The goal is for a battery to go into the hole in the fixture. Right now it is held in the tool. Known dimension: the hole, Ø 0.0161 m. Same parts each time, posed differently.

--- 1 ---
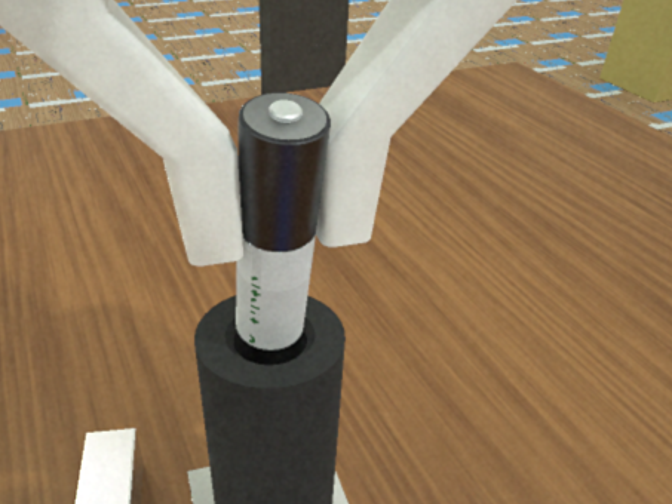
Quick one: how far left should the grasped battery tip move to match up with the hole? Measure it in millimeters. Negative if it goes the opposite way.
0
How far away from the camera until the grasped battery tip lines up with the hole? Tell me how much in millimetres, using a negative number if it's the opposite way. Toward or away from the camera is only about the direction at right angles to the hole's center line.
0
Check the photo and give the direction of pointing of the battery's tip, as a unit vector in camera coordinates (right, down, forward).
[-0.09, 0.65, 0.76]
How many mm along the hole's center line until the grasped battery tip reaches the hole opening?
3 mm

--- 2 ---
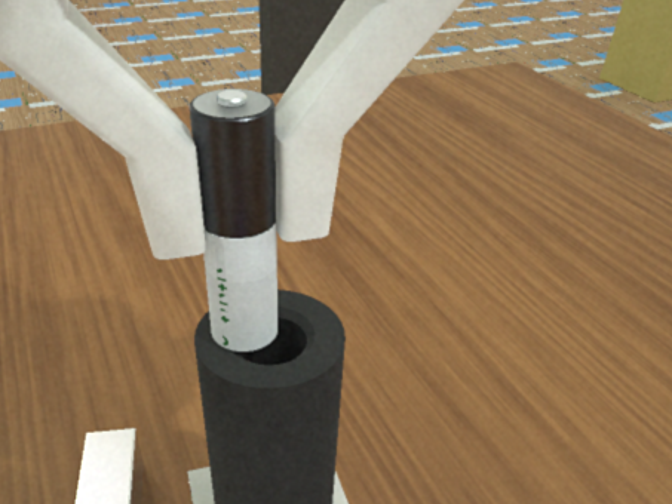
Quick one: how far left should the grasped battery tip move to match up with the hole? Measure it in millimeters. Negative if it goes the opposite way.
-5
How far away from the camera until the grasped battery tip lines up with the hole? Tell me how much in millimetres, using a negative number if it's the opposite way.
-1
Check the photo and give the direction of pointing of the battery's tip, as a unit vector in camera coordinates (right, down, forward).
[-0.02, 0.77, 0.64]
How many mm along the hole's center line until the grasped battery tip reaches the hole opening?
0 mm

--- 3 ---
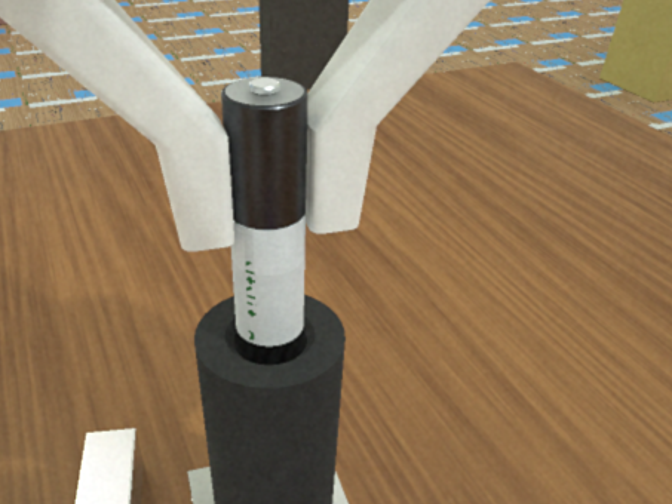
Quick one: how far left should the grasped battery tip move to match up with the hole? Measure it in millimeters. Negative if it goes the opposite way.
0
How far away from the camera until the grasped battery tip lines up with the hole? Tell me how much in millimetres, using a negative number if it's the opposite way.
0
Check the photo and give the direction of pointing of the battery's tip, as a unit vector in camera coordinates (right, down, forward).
[-0.02, 0.77, 0.64]
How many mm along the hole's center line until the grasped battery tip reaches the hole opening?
3 mm

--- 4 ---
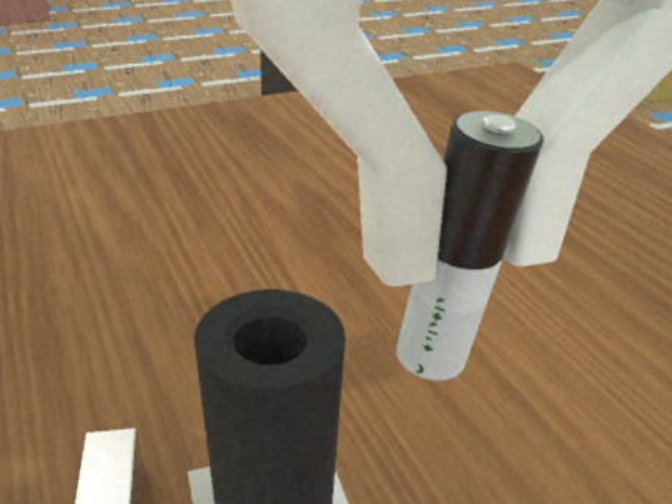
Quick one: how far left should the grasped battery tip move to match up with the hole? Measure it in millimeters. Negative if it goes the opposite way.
34
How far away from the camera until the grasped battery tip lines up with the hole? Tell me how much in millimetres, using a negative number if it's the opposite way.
3
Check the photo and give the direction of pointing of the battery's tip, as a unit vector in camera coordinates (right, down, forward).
[-0.08, 0.75, 0.66]
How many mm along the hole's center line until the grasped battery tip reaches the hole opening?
1 mm

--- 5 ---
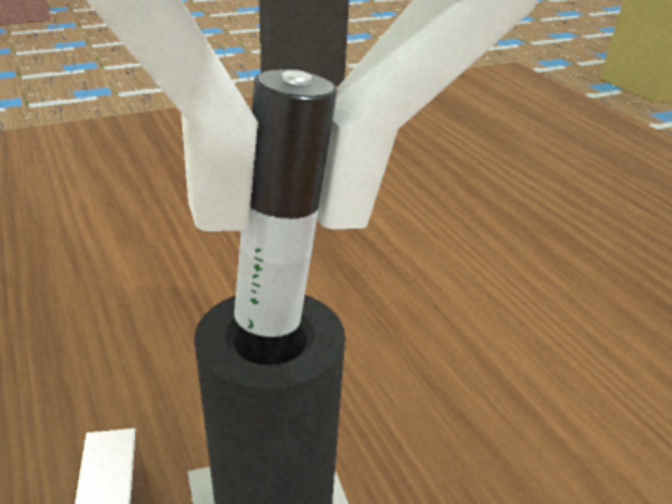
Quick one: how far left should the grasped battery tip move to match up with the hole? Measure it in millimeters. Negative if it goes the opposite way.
0
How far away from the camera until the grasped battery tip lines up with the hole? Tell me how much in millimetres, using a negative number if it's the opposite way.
-2
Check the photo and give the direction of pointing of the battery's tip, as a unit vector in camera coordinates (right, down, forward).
[-0.13, 0.79, 0.60]
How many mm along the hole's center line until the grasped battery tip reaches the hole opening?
3 mm

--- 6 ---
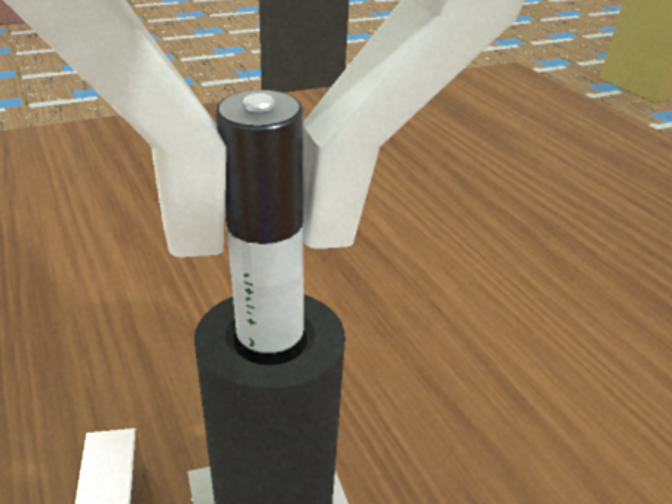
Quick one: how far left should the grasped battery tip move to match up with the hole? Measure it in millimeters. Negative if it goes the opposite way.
0
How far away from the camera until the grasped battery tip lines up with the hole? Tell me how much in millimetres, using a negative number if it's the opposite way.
0
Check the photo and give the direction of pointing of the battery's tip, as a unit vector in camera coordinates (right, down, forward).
[0.00, 0.73, 0.68]
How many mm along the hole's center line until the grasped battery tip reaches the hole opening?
1 mm

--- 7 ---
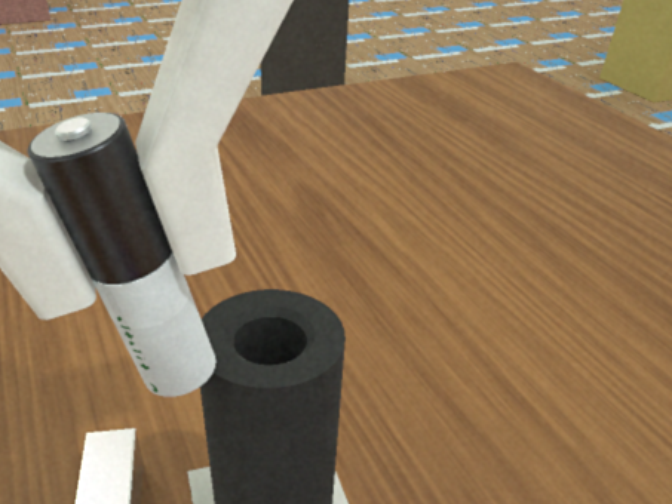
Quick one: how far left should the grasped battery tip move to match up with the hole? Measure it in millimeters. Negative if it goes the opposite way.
-19
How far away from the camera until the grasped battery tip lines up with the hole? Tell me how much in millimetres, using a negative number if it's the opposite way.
12
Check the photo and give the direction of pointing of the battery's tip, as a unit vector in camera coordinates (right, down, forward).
[0.17, 0.72, 0.67]
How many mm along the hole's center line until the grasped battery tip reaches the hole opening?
3 mm

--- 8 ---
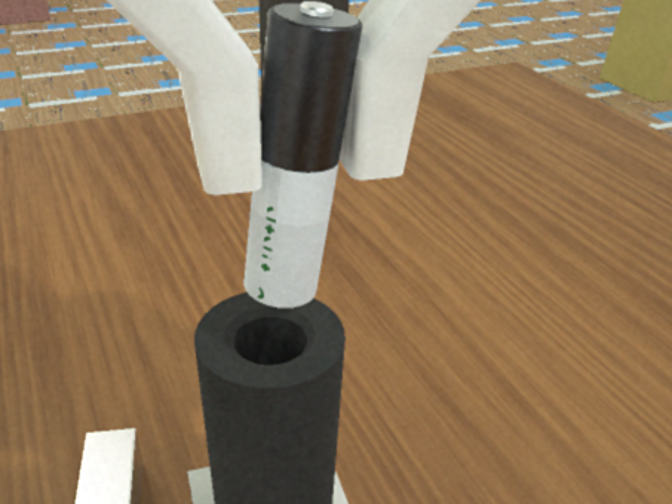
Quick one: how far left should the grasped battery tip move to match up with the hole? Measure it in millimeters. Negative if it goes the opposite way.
2
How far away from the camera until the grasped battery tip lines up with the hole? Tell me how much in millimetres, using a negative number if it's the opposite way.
3
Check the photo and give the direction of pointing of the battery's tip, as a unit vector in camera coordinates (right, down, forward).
[-0.13, 0.78, 0.61]
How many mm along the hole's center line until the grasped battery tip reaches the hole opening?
15 mm
